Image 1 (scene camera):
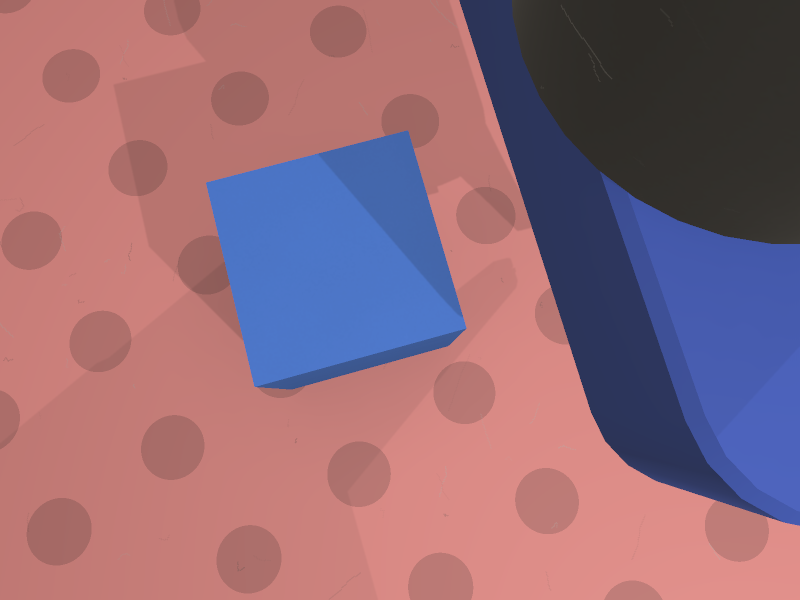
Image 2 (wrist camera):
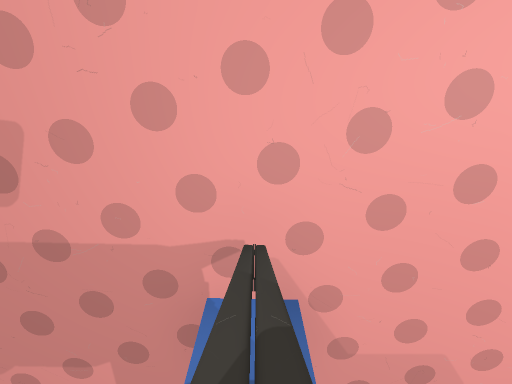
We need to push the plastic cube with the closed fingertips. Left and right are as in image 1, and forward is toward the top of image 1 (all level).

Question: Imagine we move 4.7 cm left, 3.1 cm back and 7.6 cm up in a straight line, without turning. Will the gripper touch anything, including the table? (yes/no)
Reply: no
